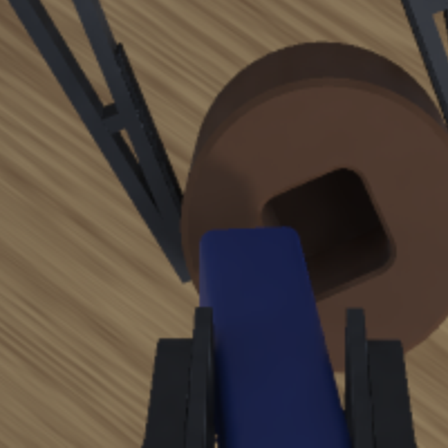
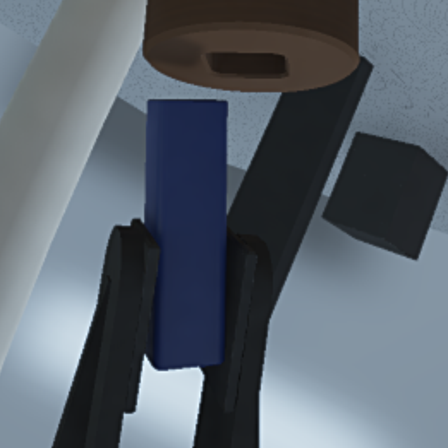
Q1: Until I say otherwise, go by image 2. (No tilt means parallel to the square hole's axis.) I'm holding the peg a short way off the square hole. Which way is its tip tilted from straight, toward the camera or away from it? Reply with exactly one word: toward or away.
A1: toward
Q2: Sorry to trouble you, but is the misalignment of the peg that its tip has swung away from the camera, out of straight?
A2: No
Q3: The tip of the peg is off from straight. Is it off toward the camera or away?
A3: toward
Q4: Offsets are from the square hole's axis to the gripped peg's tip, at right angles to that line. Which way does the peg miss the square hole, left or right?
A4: left
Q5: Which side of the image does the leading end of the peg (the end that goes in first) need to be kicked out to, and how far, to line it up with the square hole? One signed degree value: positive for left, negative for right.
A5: -3°
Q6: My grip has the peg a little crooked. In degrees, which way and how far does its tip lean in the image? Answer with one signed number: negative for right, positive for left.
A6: 3°
